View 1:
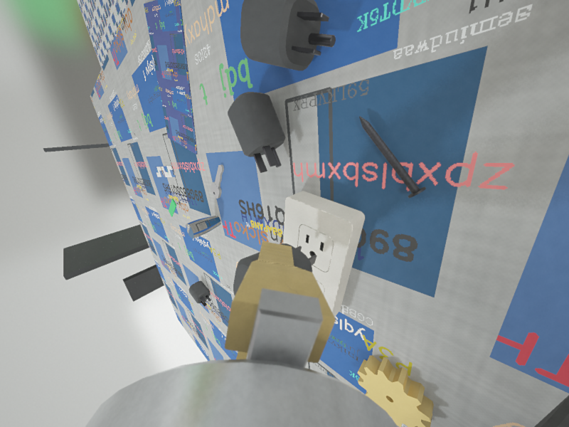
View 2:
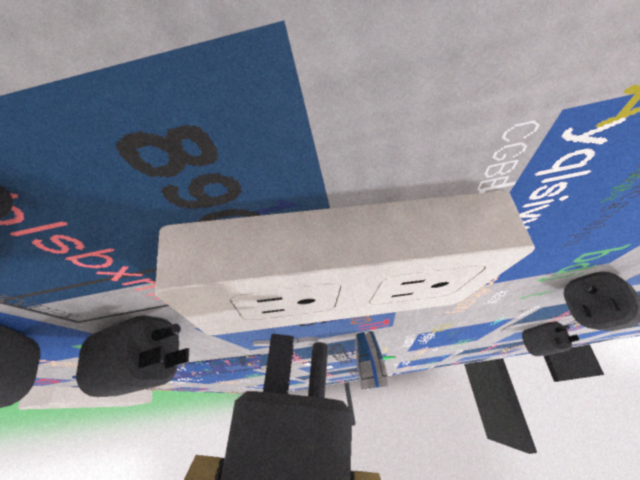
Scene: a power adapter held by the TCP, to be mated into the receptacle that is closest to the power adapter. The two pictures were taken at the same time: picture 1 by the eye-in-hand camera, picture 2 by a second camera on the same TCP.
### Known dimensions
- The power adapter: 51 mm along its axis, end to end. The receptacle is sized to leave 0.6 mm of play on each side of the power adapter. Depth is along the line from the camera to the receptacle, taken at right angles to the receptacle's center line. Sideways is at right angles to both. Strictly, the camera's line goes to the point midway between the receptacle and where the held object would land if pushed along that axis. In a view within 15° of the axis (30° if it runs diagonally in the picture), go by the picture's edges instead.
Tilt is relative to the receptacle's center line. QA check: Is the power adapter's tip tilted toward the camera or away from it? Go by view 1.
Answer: The tip is tilted 11.6° away from the camera.
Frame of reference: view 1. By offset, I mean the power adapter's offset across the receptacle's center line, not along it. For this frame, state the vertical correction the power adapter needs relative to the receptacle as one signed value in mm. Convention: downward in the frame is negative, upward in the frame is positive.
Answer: +3.3 mm
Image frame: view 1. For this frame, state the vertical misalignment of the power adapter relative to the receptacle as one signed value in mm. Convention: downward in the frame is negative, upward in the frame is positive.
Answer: -3.3 mm
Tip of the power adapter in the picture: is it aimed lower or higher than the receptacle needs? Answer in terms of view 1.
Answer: lower
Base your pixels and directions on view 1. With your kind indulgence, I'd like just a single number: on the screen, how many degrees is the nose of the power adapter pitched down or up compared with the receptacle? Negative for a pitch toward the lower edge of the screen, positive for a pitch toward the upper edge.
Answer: -5.8°
